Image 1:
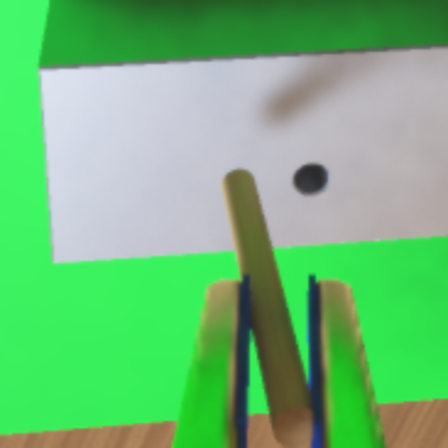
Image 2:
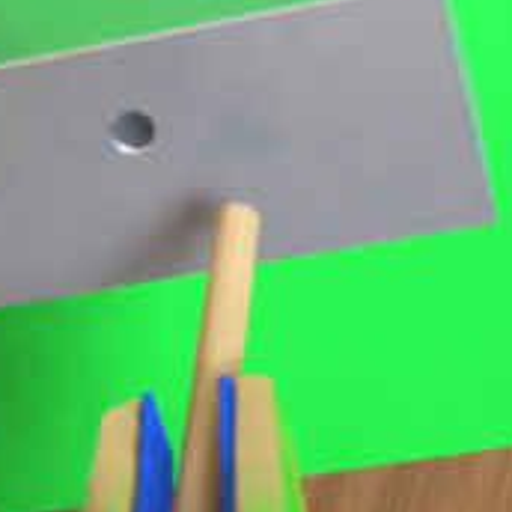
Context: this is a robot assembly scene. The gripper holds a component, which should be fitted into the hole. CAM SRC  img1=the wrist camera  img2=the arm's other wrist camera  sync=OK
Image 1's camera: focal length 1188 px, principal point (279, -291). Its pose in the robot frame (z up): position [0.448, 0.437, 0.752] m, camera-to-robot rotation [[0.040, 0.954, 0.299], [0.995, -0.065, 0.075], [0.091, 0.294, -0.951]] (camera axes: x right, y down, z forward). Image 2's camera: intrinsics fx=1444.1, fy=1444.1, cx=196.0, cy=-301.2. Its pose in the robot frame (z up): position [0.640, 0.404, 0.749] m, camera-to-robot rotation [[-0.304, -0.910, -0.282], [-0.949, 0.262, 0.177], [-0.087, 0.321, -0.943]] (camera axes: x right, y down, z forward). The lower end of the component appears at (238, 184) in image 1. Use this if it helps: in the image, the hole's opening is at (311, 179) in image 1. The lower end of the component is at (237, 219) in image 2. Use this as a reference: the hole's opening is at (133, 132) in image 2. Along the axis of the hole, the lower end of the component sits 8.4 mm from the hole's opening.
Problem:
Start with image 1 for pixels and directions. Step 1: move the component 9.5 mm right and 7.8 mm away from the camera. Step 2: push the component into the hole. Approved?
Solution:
No. Tilt the component's tail end 5° left and 6° away from the camera, pivoting on its tip. Then make that move, and guide it straight in.
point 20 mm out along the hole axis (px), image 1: (331, 292)
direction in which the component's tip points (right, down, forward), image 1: [-0.17, -0.18, 0.97]
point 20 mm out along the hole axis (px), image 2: (106, 260)
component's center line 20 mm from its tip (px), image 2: (214, 389)
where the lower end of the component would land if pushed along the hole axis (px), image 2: (242, 167)
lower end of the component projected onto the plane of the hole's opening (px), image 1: (234, 141)
